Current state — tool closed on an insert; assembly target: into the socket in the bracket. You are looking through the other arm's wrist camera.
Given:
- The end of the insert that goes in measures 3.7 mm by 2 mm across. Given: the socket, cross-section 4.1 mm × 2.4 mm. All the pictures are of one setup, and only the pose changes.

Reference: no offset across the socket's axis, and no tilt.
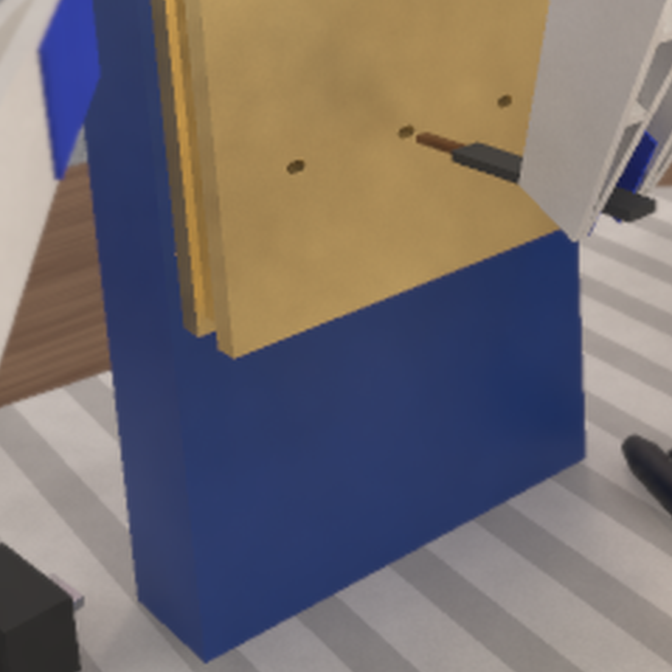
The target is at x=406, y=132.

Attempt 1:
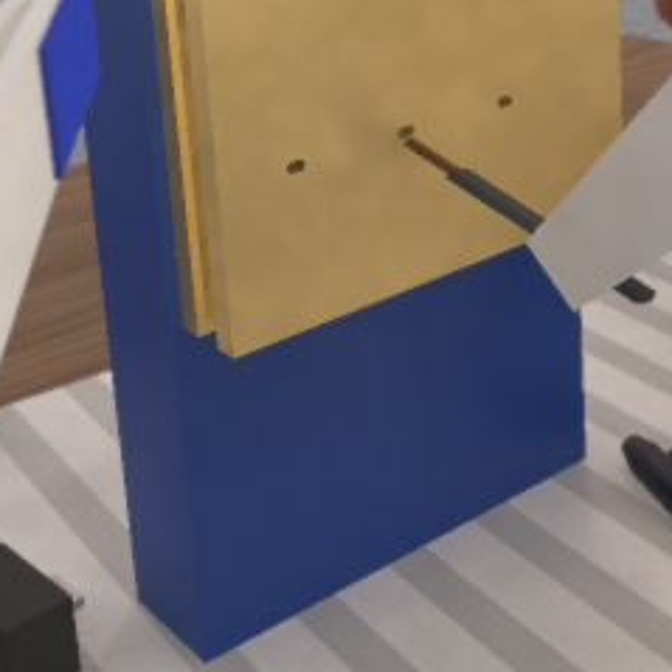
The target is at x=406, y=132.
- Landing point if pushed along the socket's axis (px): x=407, y=141
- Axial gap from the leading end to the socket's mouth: 1.0 mm

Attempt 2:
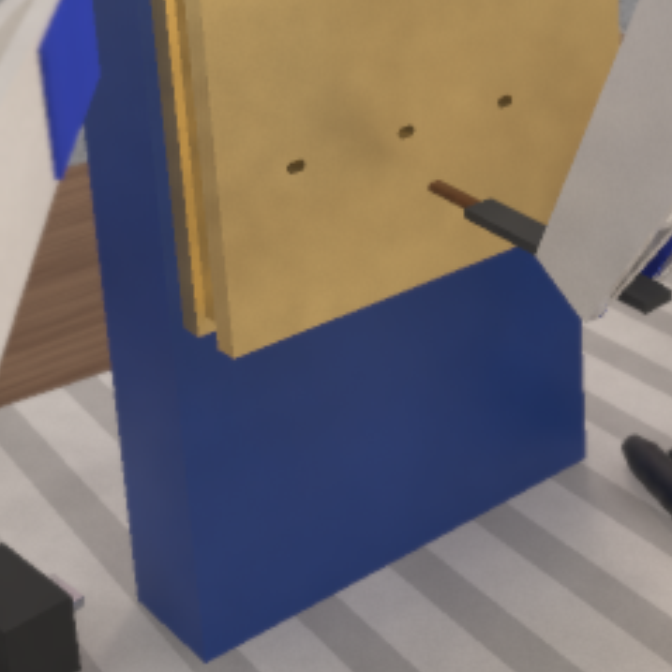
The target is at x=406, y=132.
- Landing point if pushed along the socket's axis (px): x=410, y=176
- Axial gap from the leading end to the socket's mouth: 7.5 mm

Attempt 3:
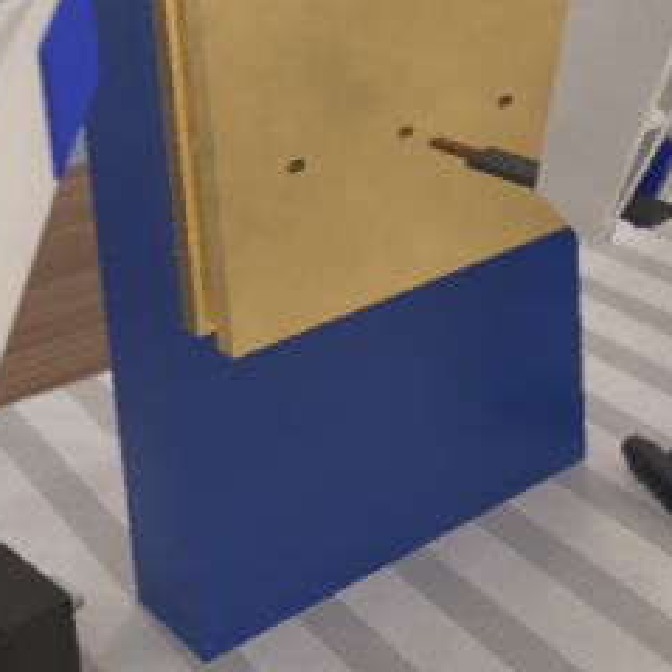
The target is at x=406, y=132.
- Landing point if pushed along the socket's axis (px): x=405, y=132
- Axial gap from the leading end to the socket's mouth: 9.1 mm

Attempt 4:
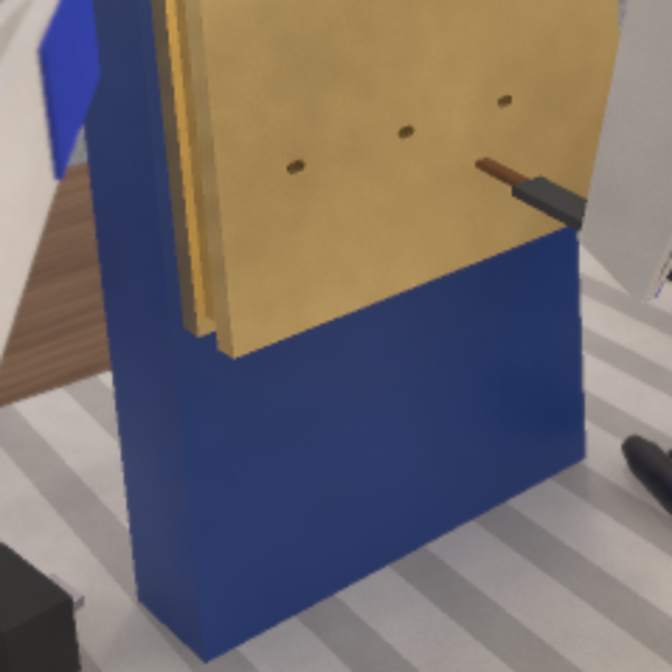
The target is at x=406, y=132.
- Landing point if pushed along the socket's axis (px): x=406, y=137
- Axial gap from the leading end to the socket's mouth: 22.8 mm

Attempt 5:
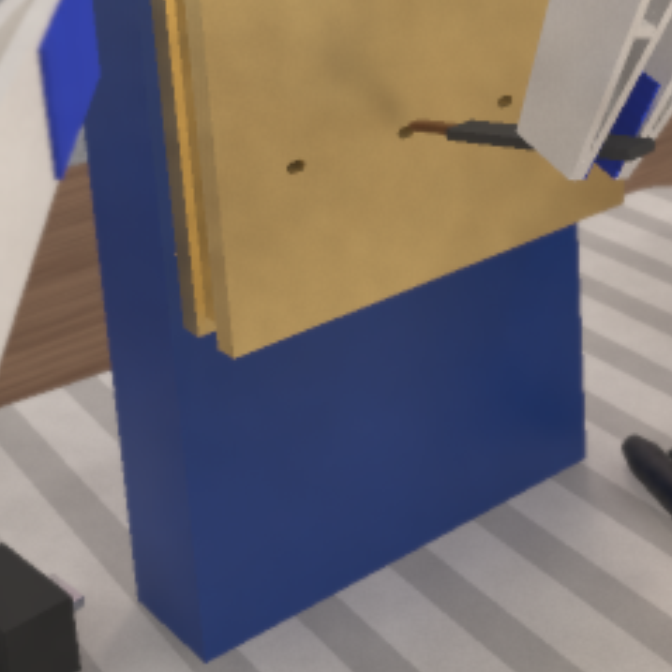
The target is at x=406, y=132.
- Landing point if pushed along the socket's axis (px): x=405, y=122
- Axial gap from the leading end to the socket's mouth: 3.0 mm

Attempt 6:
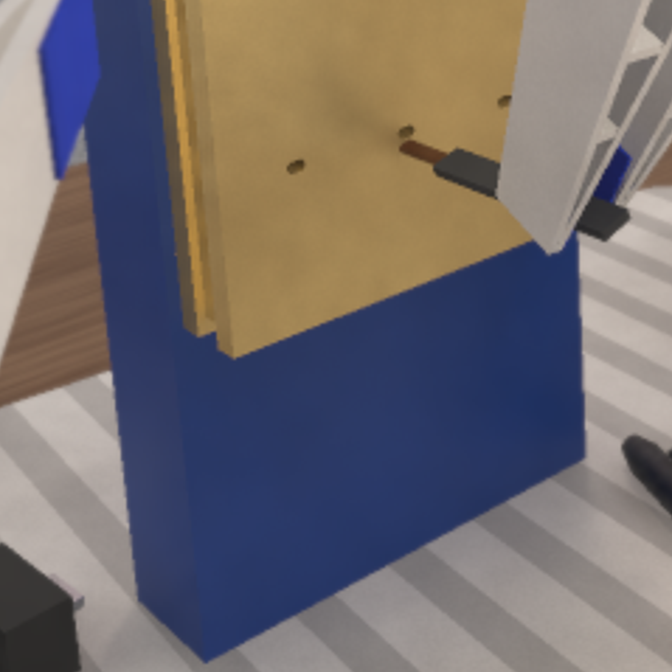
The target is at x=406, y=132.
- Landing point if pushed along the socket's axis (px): x=403, y=145
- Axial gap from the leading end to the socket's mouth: 0.6 mm
